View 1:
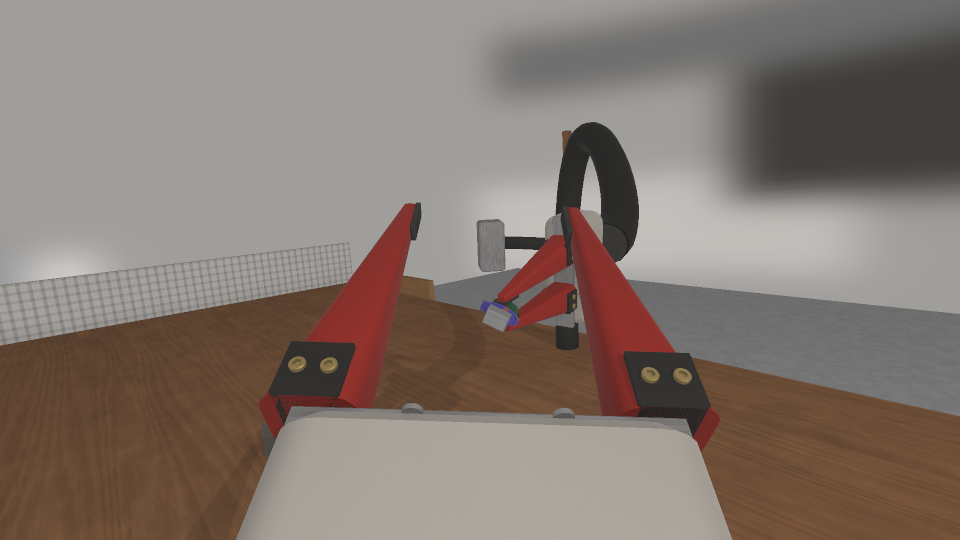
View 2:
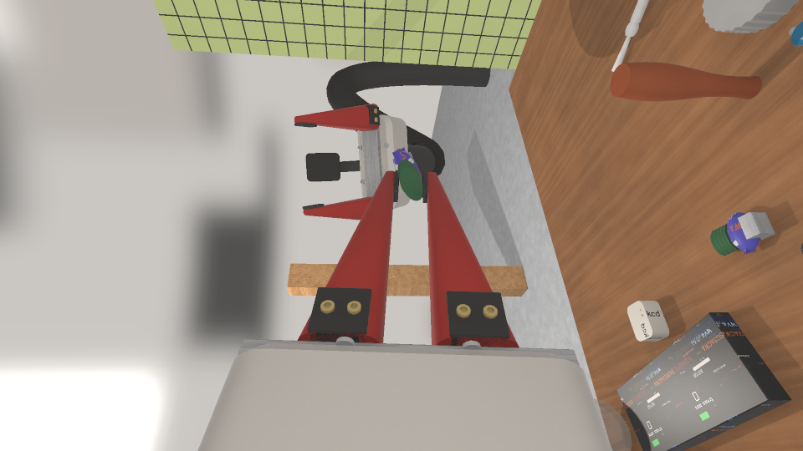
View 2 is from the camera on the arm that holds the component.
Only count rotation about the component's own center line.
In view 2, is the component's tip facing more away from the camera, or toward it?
Away

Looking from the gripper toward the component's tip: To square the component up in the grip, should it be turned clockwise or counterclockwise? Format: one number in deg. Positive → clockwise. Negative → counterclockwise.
+25

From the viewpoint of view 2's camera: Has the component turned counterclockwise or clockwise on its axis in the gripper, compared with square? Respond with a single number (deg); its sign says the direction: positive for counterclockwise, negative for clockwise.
+25

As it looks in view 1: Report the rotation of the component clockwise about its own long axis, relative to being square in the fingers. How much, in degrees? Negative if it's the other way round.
+25
